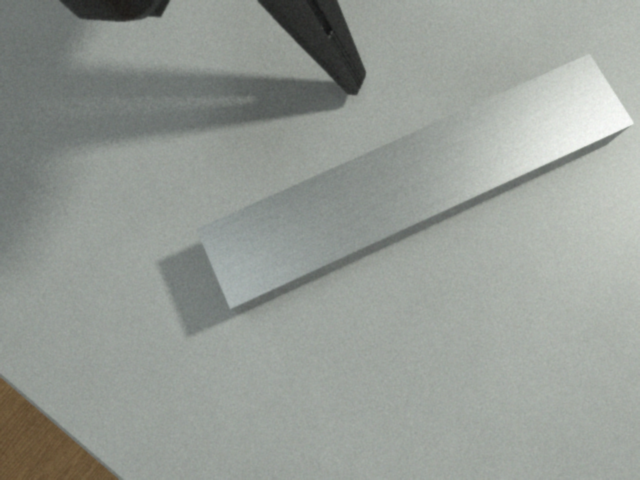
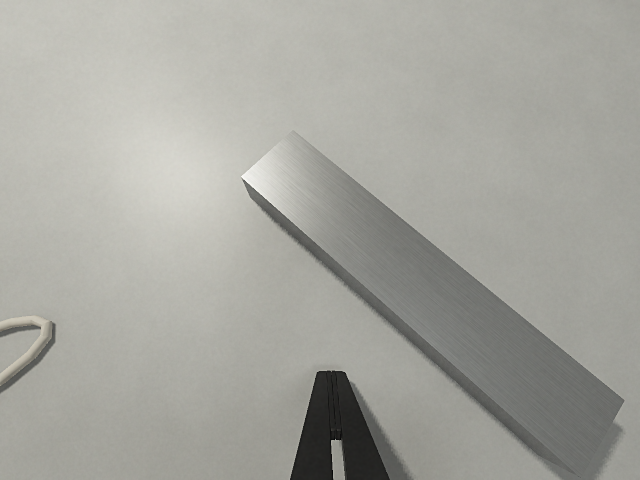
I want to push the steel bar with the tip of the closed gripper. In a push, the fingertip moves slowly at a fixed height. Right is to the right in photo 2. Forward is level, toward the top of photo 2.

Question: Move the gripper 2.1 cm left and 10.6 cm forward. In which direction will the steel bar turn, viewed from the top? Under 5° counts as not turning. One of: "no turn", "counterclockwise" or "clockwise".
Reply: clockwise

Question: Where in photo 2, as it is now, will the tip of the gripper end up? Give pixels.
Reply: (294, 183)

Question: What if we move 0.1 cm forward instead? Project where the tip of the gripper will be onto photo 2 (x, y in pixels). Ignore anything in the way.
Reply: (330, 372)

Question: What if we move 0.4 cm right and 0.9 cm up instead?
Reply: (339, 376)

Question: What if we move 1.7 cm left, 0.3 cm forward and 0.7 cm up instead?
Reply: (297, 370)
